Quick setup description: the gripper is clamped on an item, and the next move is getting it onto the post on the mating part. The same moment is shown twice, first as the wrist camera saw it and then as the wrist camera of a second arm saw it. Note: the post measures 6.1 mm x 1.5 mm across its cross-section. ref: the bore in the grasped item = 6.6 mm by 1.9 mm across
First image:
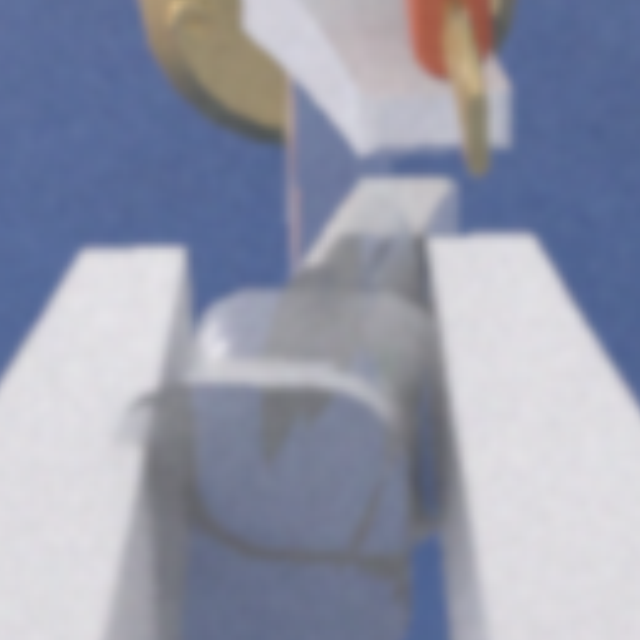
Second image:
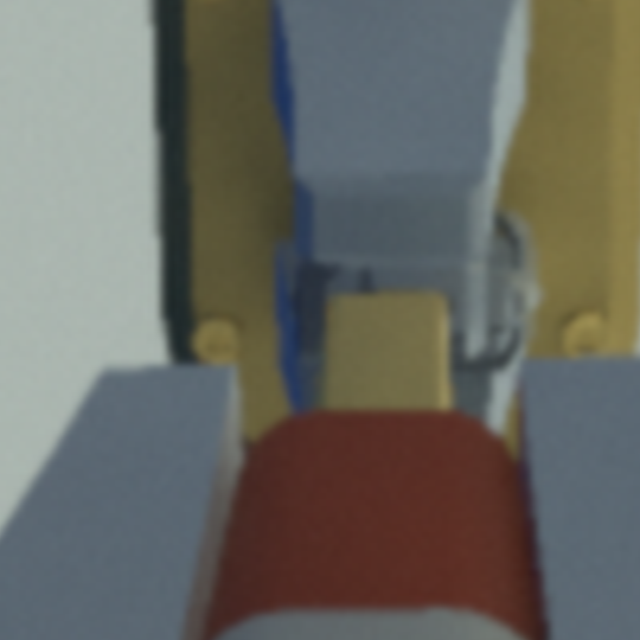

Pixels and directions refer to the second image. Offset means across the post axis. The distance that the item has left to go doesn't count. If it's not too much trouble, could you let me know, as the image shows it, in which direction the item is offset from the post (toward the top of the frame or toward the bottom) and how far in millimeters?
Toward the bottom of the frame, 6 mm
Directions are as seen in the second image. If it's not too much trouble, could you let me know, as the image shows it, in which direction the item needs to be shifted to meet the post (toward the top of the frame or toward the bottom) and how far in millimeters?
Toward the top of the frame, 6 mm
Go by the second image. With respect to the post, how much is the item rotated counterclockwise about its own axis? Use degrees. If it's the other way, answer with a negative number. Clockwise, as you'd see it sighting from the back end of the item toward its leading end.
1
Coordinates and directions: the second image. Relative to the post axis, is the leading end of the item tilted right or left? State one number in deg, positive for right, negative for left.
-7
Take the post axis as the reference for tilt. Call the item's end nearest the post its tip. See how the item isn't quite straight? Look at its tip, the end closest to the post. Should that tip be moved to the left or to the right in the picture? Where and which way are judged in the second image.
Right
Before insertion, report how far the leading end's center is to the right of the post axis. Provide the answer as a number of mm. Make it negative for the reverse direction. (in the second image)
-1
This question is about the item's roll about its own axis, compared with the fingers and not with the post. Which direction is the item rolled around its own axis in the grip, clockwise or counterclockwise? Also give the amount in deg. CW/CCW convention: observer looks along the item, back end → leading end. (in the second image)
Clockwise, 1 degree
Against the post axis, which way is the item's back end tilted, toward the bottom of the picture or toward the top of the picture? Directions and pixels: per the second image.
Down
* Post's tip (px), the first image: (478, 135)
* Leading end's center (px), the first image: (410, 264)
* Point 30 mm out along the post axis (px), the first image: (516, 303)
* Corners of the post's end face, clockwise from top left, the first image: (468, 93), (489, 93), (488, 176), (468, 176)
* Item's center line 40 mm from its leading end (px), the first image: (268, 518)
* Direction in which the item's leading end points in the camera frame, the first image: [0.22, -0.29, 0.93]
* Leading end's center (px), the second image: (381, 313)
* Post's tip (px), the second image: (386, 306)
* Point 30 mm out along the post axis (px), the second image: (391, 195)
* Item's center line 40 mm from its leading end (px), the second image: (448, 287)
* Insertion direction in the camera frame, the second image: [-0.04, 0.25, -0.97]
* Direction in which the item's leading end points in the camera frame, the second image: [-0.15, 0.07, -0.99]
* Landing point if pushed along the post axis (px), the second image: (376, 411)
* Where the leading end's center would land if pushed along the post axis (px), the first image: (397, 146)
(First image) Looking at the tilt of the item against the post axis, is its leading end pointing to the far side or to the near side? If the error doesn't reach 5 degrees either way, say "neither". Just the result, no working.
Far side
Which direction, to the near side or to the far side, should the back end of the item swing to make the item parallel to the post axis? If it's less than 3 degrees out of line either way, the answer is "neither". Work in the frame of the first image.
Far side
